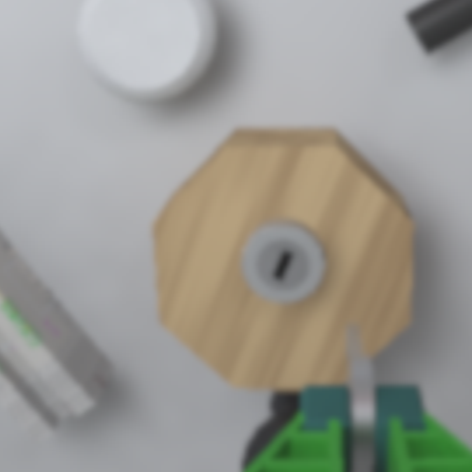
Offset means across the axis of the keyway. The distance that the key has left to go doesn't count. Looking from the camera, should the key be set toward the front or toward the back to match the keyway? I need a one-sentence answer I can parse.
It should be set toward the front.
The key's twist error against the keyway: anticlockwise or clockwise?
The twist error is anticlockwise.
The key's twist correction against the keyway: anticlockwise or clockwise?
The twist correction is clockwise.
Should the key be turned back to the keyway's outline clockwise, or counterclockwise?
clockwise
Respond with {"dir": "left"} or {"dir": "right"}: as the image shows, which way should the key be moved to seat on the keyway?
{"dir": "left"}
